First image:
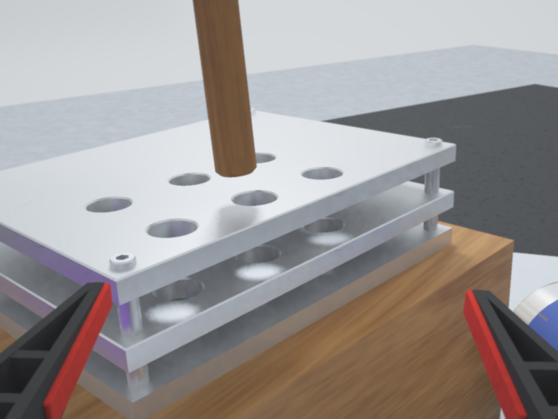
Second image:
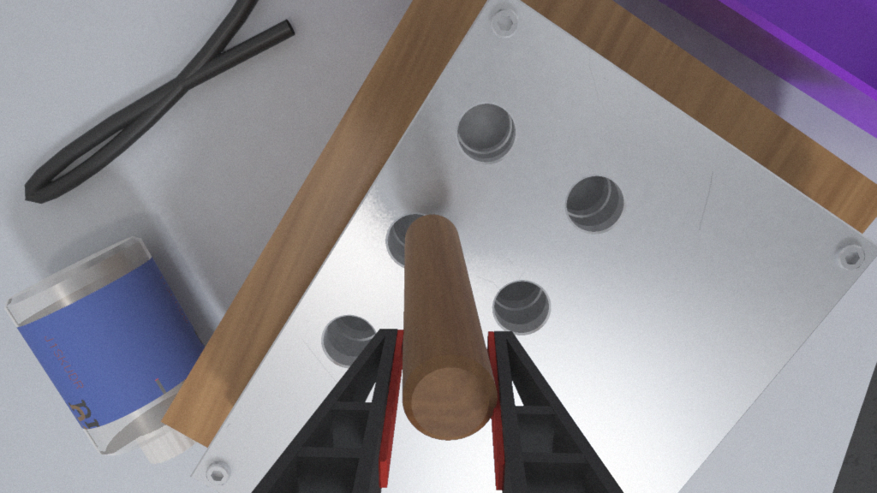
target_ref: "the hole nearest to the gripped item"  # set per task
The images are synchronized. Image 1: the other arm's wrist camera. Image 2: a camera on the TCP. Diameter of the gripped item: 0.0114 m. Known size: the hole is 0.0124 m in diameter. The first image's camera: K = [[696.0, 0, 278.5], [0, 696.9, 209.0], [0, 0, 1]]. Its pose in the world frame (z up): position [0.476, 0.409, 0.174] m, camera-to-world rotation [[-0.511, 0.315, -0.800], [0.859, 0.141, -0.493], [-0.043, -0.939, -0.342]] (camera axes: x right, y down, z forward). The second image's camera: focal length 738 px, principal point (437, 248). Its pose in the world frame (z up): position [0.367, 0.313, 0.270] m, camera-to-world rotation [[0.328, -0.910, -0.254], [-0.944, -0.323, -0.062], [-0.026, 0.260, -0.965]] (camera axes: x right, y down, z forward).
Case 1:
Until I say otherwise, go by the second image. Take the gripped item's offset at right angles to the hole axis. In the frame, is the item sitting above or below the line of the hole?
Above

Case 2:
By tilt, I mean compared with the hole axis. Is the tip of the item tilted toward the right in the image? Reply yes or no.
no

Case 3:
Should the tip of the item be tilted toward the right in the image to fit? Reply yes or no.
yes

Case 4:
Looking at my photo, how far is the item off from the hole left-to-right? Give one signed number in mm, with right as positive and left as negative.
+3.9 mm

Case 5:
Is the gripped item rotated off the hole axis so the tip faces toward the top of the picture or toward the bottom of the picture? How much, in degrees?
up, 1°
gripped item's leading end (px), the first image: (236, 172)
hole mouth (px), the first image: (254, 197)
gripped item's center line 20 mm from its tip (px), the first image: (227, 98)
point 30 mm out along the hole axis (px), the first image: (248, 89)
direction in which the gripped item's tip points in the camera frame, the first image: [0.10, 0.95, 0.31]
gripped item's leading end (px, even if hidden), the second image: (432, 239)
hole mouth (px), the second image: (415, 241)
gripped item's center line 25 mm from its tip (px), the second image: (436, 277)
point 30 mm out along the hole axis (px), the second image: (406, 283)
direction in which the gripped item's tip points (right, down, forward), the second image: [-0.04, -0.28, 0.96]
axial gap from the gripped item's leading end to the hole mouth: 7.9 mm
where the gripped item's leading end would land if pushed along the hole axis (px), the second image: (433, 230)
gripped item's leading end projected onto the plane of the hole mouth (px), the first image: (238, 200)

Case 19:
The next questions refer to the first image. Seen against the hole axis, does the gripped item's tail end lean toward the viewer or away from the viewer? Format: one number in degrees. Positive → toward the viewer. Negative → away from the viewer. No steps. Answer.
-2

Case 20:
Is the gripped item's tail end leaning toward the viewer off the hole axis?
no
